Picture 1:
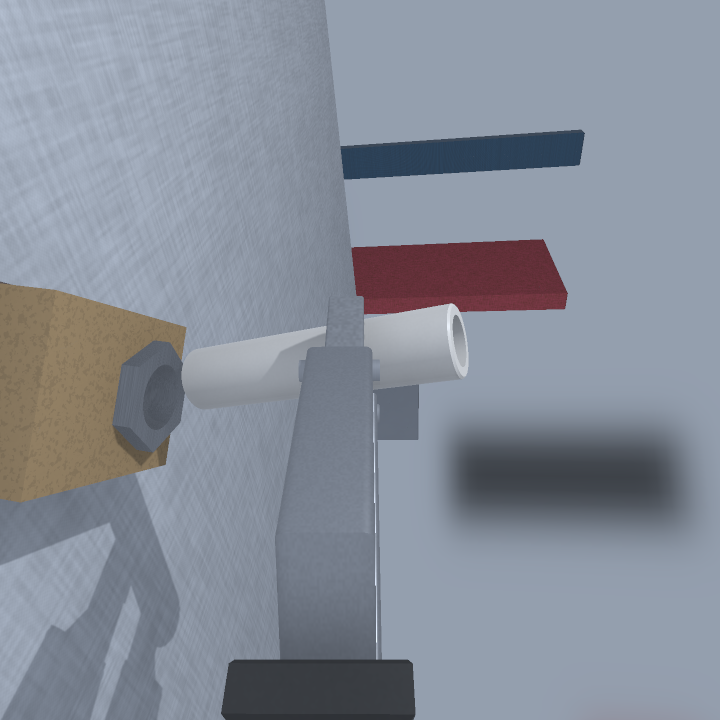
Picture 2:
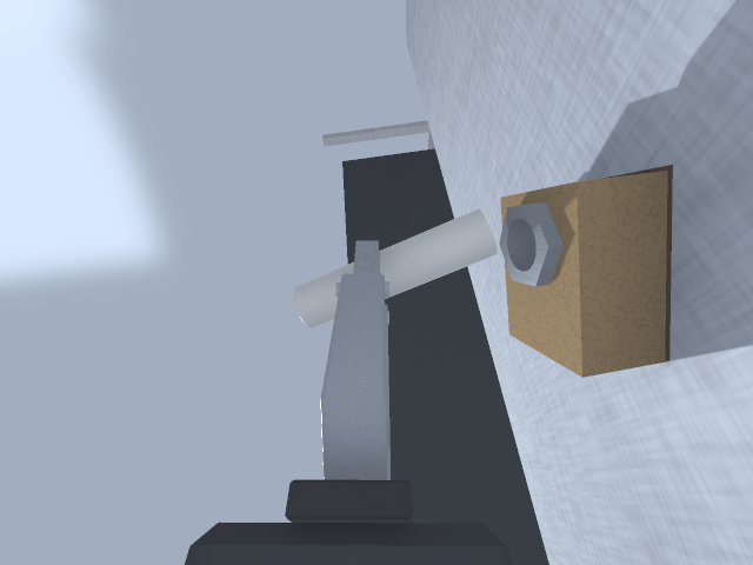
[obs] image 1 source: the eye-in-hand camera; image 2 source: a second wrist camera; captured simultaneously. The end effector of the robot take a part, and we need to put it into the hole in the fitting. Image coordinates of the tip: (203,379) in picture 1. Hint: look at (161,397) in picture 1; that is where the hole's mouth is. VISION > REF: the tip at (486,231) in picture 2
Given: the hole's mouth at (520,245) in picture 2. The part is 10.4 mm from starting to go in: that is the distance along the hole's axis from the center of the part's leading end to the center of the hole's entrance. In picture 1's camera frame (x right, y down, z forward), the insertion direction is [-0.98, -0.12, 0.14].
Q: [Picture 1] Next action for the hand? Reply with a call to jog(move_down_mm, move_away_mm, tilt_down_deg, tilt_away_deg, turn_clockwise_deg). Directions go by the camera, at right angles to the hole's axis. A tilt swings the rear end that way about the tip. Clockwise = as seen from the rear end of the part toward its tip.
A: jog(7.9, -6.3, 12, 17, 0)
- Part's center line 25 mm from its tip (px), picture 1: (265,369)
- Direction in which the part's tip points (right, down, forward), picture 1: [-0.91, 0.13, 0.40]
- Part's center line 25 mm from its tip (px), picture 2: (431,254)
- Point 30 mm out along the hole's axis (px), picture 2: (449,255)
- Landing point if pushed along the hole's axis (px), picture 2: (510,228)
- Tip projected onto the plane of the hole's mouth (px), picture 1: (175,375)
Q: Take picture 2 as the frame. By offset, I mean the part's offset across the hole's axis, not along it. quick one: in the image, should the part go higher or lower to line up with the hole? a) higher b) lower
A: b
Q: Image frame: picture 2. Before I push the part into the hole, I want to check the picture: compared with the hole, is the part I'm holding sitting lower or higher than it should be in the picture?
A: higher
